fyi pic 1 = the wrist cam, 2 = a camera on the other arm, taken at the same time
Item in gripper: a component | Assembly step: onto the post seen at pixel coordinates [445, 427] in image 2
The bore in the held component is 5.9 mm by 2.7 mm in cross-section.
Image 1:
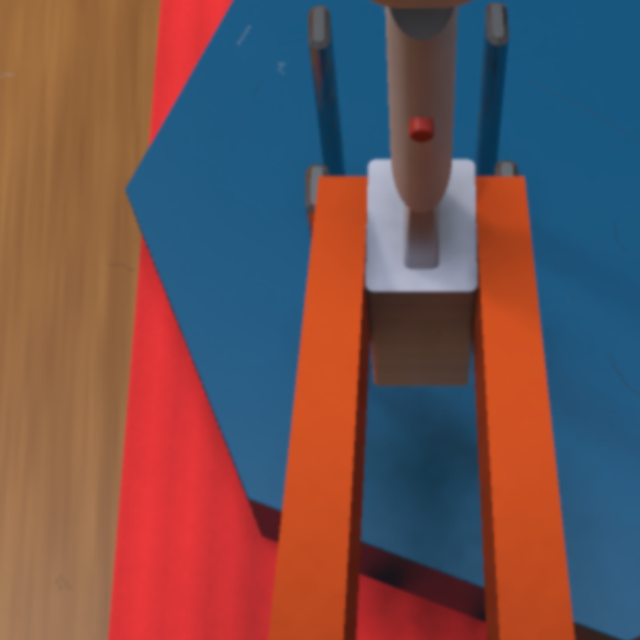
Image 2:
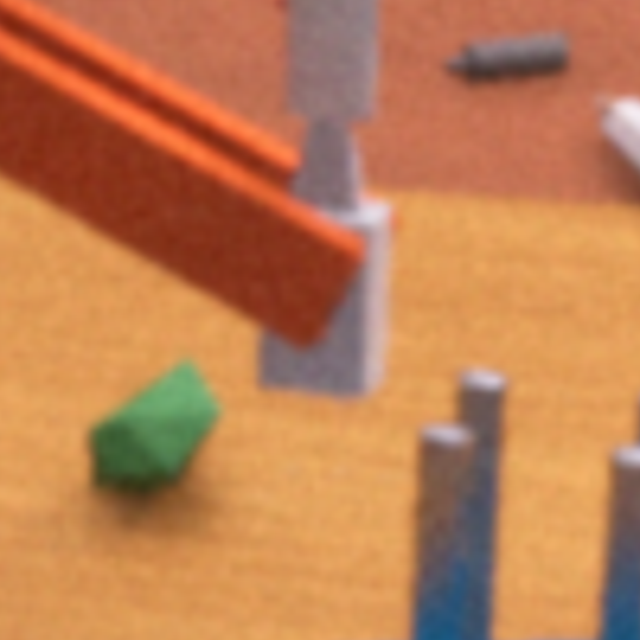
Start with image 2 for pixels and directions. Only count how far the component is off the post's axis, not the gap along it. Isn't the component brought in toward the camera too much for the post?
No

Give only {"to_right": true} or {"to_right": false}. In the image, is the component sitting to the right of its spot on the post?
{"to_right": false}

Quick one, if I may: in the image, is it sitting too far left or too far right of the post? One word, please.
left

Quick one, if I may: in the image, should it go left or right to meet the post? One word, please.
right
